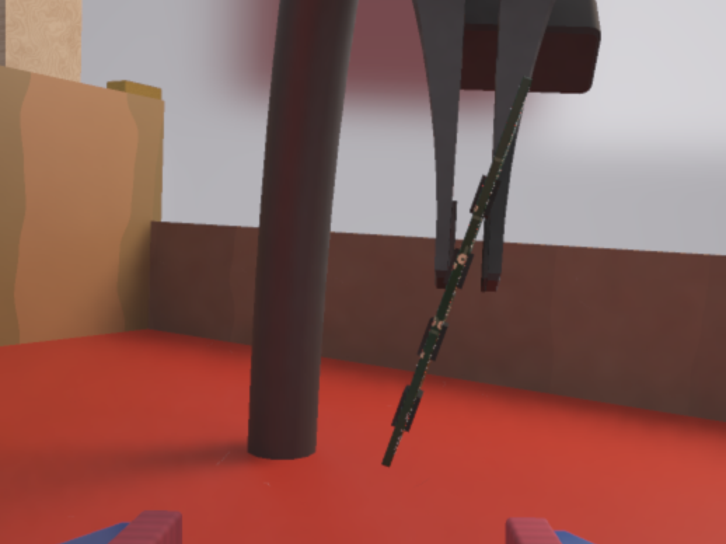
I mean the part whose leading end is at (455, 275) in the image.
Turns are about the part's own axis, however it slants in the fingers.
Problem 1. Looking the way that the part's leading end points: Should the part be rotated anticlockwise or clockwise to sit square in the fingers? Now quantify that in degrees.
16.8° clockwise

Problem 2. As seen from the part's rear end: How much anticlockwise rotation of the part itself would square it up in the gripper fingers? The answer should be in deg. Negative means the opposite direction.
-16.8
